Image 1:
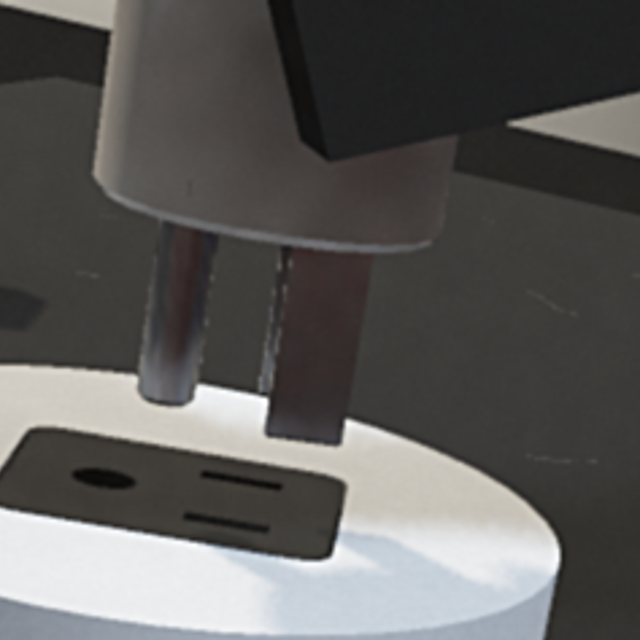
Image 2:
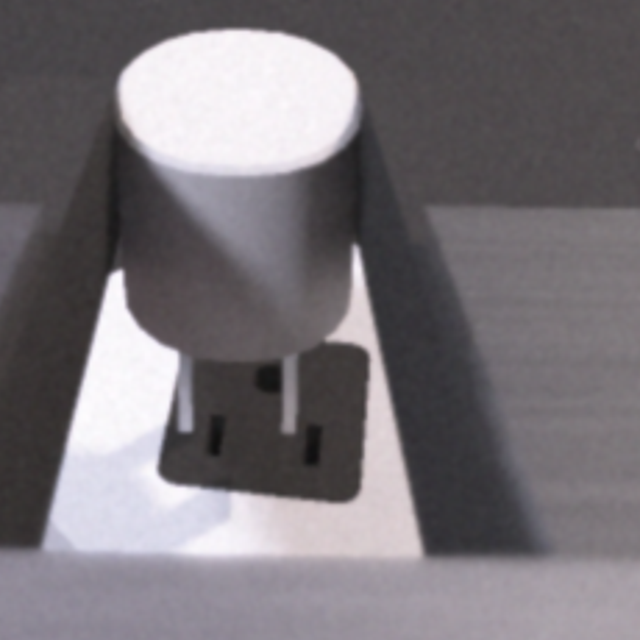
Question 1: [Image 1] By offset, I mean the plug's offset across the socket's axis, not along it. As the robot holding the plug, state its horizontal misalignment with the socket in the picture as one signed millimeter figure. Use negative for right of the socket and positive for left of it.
-4.2 mm

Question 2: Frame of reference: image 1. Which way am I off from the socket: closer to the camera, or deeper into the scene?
Closer to the camera.

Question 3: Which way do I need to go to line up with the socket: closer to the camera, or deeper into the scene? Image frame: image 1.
Deeper into the scene.

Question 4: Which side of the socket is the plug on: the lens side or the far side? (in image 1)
the lens side
